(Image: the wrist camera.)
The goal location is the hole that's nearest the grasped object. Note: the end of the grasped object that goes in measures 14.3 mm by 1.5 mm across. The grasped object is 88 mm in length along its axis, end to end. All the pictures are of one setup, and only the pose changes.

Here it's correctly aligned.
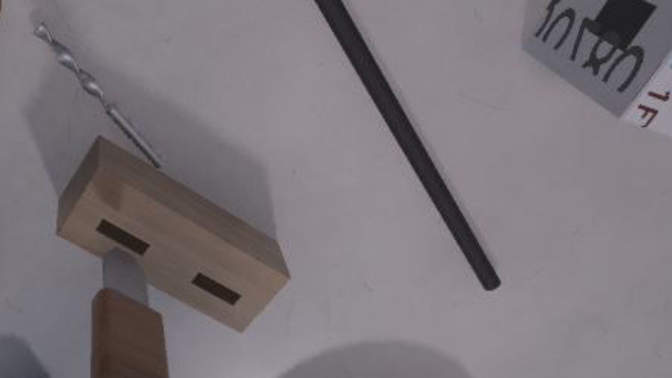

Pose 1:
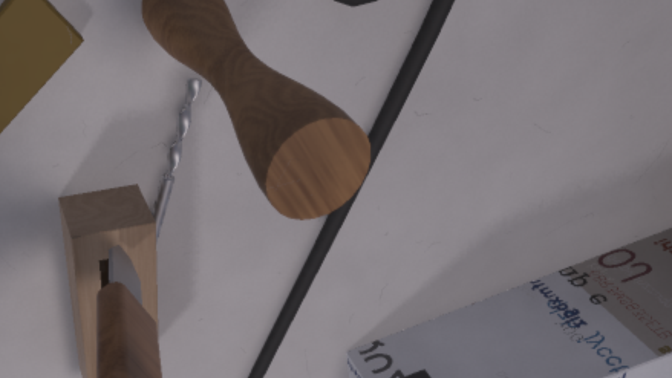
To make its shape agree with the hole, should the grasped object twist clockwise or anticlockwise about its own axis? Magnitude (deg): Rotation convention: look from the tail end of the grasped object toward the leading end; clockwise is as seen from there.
Clockwise, 32°
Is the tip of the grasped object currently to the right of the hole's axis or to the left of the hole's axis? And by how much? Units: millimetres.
Right, 8 mm
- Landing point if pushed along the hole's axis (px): (122, 249)
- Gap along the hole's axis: 2 mm

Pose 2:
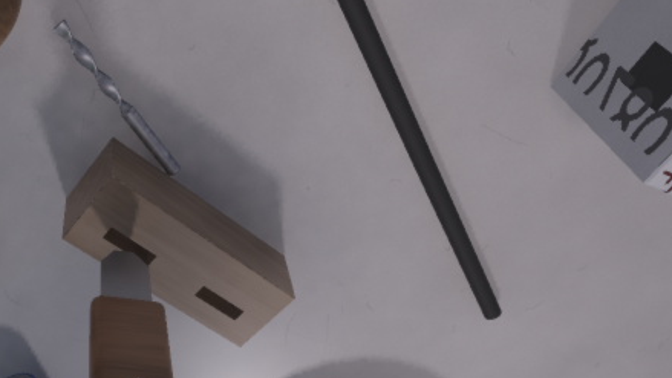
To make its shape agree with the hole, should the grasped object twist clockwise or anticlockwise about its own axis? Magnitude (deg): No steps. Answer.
Clockwise, 28°
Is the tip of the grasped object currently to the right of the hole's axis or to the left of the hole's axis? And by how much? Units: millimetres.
Left, 2 mm
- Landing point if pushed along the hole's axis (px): (123, 246)
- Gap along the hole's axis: 3 mm

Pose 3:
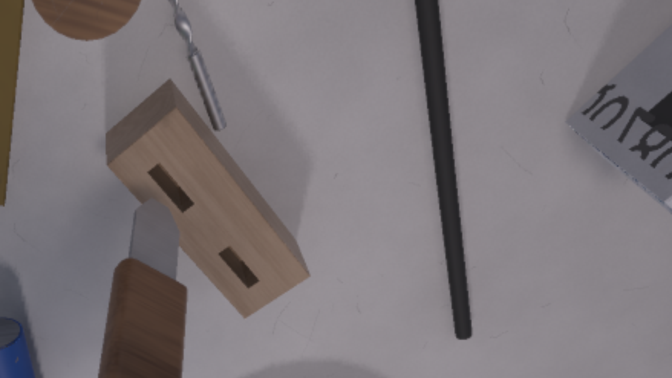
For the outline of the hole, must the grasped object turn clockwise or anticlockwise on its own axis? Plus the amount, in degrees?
Clockwise, 18°
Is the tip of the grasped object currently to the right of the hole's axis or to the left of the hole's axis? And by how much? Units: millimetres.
Left, 4 mm
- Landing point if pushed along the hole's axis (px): (156, 181)
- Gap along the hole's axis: 14 mm
